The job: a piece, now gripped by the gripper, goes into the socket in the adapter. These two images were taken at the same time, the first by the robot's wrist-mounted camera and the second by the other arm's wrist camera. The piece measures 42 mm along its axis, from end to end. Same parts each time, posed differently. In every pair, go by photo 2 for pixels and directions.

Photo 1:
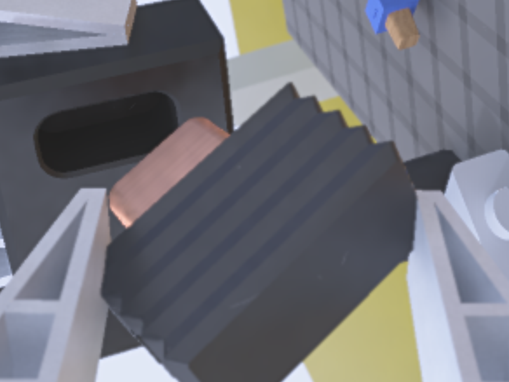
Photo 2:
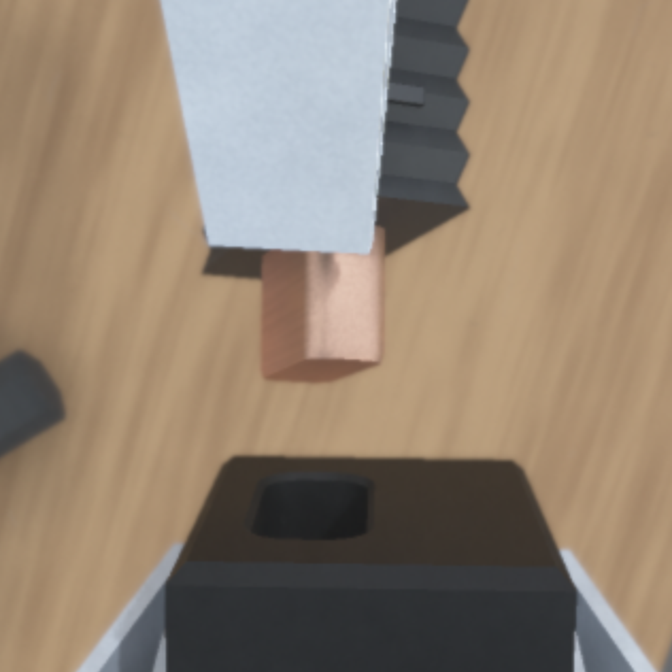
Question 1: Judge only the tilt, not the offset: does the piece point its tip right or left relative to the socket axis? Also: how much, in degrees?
0.4° left
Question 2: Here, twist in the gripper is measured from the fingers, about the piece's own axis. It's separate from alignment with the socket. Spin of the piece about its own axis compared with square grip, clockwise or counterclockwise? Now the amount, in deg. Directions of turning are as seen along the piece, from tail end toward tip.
27.6° counterclockwise
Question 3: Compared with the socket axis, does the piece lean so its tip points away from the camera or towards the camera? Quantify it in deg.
18.8° towards
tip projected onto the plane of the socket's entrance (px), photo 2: (318, 487)

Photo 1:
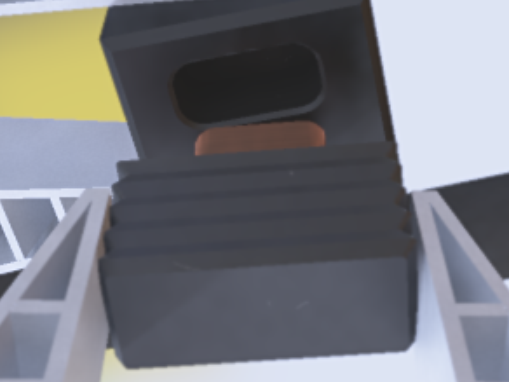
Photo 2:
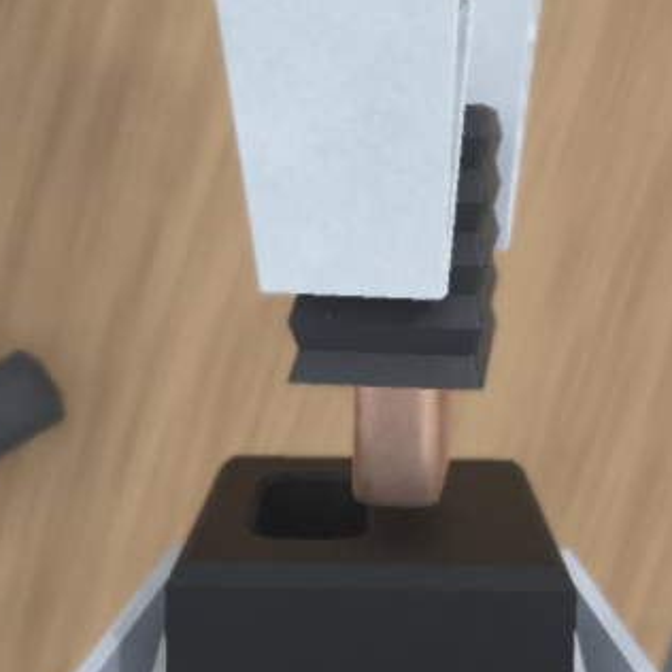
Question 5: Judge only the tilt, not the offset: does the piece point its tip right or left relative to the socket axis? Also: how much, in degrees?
0.1° right
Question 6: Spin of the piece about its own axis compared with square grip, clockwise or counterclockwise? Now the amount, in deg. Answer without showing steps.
5.5° counterclockwise
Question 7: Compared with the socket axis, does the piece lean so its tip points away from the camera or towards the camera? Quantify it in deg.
0.2° away
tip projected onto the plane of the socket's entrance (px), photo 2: (403, 503)
